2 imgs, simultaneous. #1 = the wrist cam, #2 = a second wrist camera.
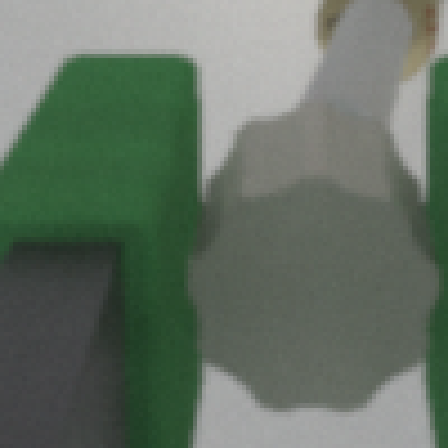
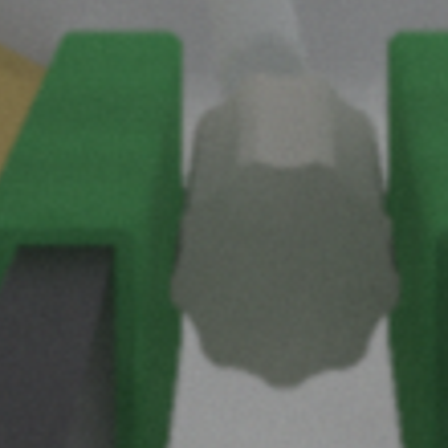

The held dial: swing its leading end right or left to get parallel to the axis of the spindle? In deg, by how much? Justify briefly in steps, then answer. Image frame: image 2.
Leading end at [285, 167]
10 mm back along its center line: [285, 222]
If it were straight, that would be at [298, 228]
The difference has a component of 11.7 px left
At about 14.14 px/mm, that's 11.7 / 14.14 = 0.8 mm
Its back end leans asin(0.8 / 10) = 5° that way, so its leading end points right
So: 5° left
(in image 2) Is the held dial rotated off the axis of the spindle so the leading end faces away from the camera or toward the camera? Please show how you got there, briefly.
If it were straight, the held dial would be seen about 25° from end-on
It's seen about 21° from end-on
Its back end leans 25 - 21 = 4° toward the camera, so its leading end points away from the camera
So: away
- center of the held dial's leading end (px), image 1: [313, 205]
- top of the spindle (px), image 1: [334, 146]
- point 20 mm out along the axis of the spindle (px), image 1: [309, 214]
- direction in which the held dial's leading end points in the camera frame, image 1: [0.00, -0.20, 0.98]
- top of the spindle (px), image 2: [266, 79]
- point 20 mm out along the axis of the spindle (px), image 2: [288, 180]
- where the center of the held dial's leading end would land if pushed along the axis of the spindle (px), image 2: [266, 80]
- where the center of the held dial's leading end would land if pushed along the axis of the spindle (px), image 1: [334, 146]
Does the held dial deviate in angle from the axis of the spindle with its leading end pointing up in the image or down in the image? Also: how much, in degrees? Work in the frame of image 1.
3° up
